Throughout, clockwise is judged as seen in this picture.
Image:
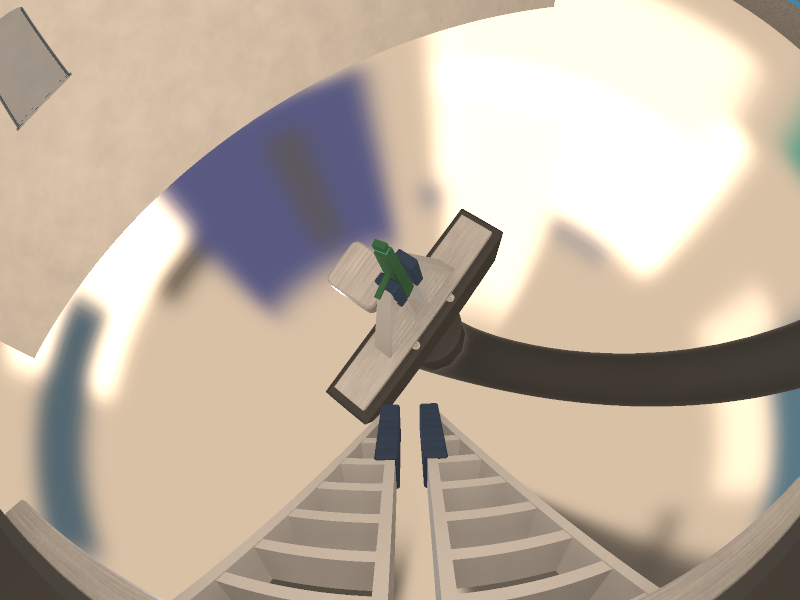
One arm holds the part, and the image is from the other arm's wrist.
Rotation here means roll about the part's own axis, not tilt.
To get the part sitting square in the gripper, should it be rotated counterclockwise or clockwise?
Clockwise
